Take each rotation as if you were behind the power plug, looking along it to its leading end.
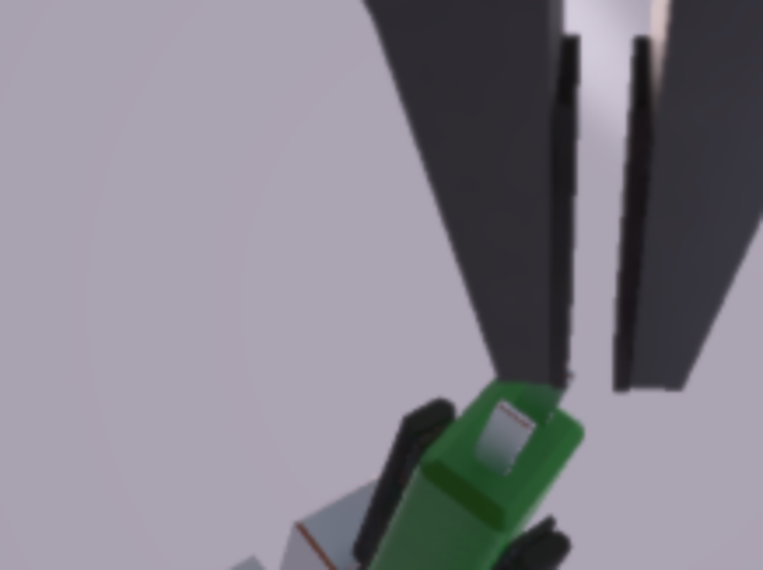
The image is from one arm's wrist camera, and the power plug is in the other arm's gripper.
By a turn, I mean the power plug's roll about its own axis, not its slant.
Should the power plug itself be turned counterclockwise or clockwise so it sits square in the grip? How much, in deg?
Counterclockwise, 16 degrees
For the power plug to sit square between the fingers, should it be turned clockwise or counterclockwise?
Counterclockwise
